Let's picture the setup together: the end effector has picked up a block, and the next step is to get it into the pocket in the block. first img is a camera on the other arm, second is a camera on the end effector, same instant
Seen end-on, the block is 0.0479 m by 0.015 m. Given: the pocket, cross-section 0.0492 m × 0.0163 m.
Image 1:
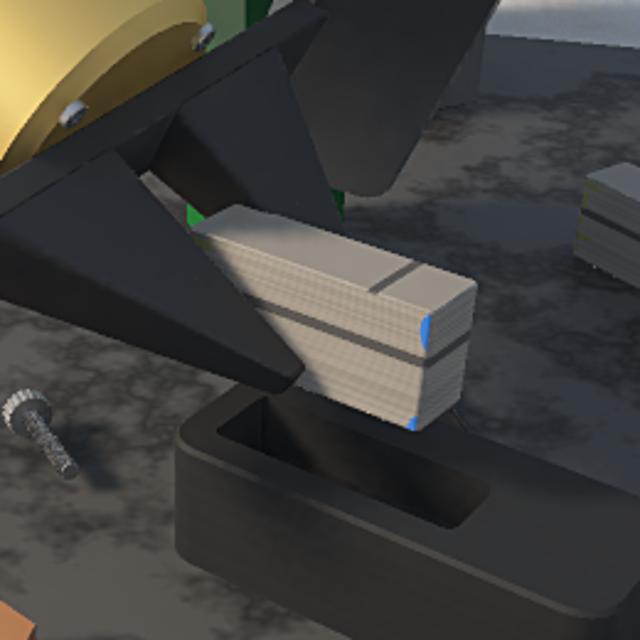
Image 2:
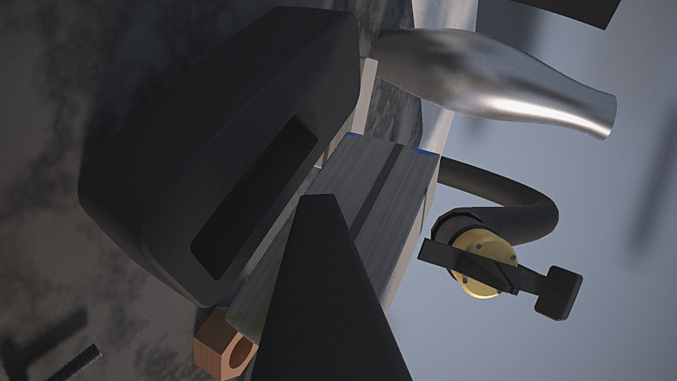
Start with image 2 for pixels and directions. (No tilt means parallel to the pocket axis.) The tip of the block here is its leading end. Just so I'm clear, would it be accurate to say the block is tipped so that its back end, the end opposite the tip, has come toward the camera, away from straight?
Yes
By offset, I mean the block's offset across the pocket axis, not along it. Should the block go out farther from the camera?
Yes
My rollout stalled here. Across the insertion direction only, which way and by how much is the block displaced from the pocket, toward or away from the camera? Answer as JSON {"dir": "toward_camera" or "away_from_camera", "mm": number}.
{"dir": "toward_camera", "mm": 4.6}
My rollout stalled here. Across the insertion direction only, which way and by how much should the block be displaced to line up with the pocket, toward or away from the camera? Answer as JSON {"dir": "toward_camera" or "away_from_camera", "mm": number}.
{"dir": "away_from_camera", "mm": 4.6}
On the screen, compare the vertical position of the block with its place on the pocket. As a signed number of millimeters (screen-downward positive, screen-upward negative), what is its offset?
+7.0 mm
